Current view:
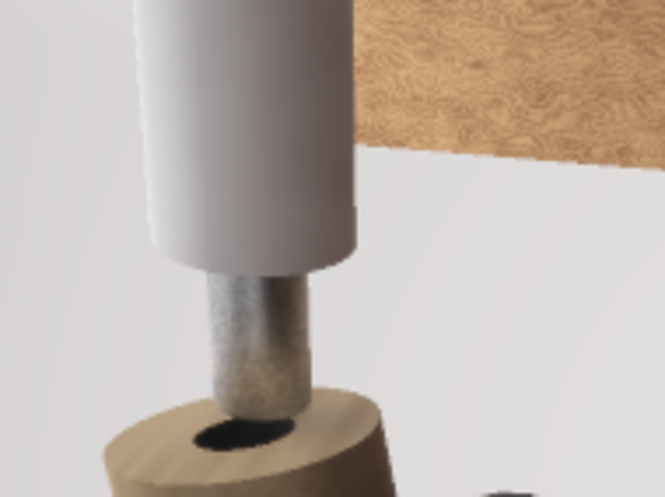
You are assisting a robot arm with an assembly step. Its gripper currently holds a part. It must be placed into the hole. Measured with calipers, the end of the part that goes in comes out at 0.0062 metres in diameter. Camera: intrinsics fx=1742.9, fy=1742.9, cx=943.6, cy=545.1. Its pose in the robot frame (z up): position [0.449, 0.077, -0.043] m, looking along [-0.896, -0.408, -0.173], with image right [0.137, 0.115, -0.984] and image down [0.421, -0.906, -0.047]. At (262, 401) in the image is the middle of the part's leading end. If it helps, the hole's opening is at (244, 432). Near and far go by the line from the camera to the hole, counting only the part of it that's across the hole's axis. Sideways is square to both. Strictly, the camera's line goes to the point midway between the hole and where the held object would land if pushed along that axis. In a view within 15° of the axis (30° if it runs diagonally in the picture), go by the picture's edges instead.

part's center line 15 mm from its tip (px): (253, 187)
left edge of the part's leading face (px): (213, 403)
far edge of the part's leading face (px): (259, 381)
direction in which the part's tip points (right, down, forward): [-0.15, 0.86, 0.49]
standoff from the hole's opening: 1.6 mm
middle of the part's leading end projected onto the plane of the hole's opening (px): (267, 422)

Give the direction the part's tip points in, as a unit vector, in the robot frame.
[-0.10, -0.99, 0.03]

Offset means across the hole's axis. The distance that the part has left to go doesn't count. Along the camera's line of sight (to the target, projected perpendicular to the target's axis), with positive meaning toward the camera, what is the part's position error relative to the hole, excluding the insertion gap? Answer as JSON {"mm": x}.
{"mm": -1.1}

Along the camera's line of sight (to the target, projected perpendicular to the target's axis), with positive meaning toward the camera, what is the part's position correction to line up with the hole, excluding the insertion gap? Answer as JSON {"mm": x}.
{"mm": 1.1}

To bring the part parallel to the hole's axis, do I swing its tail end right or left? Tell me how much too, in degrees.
8 degrees left

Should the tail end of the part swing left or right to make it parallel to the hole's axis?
left

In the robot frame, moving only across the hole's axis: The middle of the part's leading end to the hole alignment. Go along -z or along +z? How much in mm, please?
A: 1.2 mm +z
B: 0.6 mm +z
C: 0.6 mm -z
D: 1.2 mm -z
A

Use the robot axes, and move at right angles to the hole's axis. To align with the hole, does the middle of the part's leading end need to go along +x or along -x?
+x

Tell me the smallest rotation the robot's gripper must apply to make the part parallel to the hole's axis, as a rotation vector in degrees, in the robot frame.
[10, -1, 6]

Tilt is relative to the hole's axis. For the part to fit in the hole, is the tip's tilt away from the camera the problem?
Yes

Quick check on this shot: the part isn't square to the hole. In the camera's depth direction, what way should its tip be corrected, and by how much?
Toward the camera, 9°
